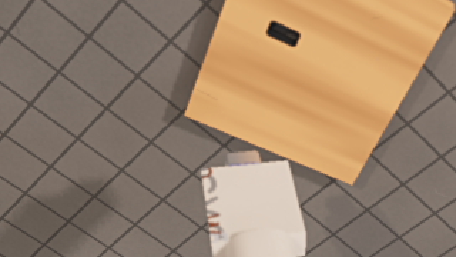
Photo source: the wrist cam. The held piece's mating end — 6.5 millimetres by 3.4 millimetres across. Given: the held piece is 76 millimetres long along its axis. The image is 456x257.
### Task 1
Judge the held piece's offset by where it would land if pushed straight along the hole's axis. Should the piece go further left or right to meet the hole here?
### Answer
right

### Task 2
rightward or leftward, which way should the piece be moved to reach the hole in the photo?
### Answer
rightward

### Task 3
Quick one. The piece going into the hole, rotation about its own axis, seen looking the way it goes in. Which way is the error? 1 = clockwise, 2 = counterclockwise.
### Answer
2

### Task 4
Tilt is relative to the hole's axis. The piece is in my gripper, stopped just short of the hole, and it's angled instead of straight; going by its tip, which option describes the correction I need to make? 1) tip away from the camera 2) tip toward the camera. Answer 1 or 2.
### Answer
1

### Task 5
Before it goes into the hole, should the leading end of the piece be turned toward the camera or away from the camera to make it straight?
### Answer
away

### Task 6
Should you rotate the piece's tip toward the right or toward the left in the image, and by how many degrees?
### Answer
Toward the right, 17°

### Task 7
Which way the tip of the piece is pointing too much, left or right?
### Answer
It points too much to the left.

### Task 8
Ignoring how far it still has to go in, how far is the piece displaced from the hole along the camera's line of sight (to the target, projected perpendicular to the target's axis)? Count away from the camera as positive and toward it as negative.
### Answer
+12.4 mm

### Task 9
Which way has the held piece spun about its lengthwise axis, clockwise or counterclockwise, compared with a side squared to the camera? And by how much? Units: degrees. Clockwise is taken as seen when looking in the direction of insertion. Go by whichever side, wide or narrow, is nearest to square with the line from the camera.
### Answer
5° clockwise

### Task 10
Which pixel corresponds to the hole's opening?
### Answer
(283, 34)

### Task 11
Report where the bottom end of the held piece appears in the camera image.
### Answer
(242, 158)

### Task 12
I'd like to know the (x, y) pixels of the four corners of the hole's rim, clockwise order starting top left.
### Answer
(271, 19), (301, 33), (294, 47), (265, 34)

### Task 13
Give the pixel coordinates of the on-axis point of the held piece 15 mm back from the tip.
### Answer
(252, 211)

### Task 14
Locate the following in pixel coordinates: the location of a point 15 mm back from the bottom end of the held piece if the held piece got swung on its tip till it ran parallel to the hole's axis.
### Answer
(229, 206)

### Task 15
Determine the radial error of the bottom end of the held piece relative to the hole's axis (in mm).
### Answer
12.5
